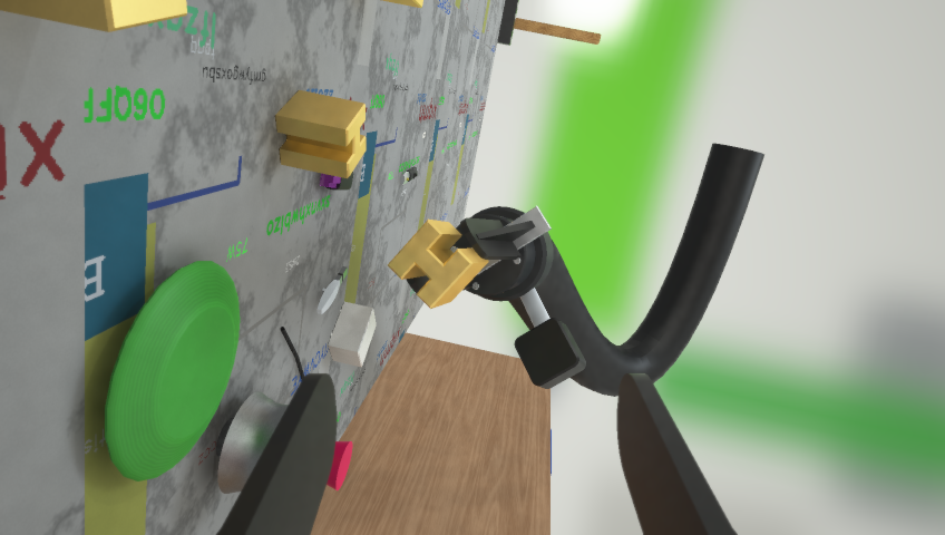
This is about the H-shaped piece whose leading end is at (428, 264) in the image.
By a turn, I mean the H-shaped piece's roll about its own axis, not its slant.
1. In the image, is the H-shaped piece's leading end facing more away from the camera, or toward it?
Toward
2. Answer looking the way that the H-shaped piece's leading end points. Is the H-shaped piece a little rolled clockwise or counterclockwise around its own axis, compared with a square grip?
Clockwise
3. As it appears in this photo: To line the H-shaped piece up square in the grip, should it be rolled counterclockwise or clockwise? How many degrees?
15° clockwise
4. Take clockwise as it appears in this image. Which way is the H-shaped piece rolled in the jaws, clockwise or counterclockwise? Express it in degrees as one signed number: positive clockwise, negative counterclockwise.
-15
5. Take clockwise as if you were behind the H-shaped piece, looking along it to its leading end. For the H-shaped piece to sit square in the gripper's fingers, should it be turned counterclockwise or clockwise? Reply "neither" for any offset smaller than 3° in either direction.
Counterclockwise
